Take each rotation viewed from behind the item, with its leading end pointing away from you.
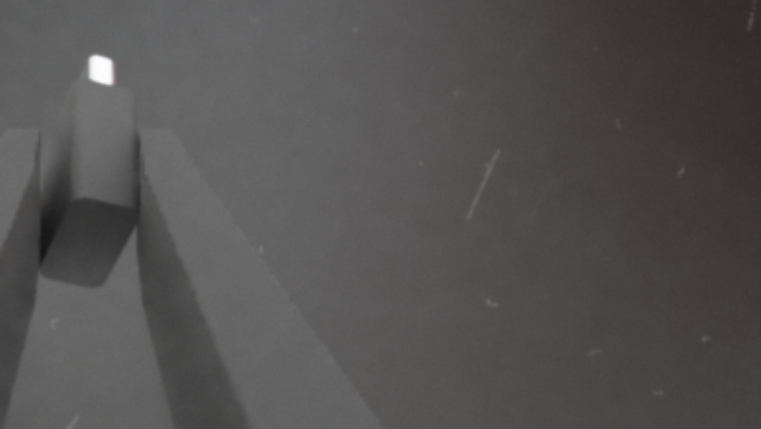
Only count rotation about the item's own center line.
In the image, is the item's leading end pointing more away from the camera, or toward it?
Away
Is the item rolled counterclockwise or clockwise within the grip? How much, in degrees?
Clockwise, 19 deg
